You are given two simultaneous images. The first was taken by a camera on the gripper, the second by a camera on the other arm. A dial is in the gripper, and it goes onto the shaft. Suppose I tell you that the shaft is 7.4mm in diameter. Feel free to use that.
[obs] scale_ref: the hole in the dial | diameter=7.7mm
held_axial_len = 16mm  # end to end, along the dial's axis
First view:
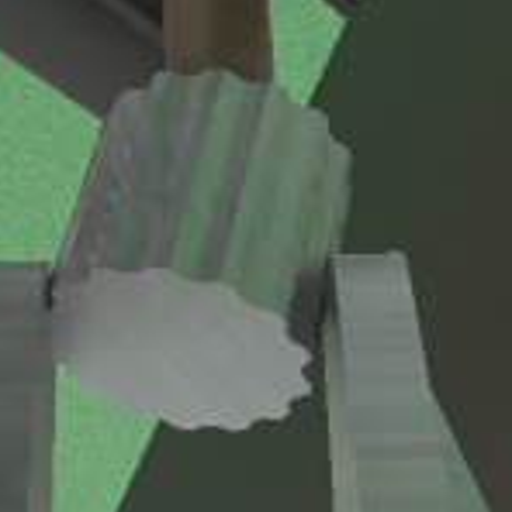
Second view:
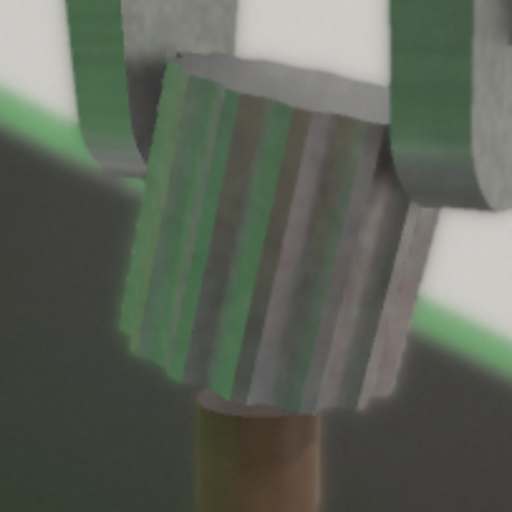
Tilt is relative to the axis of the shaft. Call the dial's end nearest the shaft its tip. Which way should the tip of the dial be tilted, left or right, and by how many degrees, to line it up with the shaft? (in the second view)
Right, 12 degrees
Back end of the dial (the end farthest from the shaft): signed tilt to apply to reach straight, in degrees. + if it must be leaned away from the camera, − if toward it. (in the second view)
6°
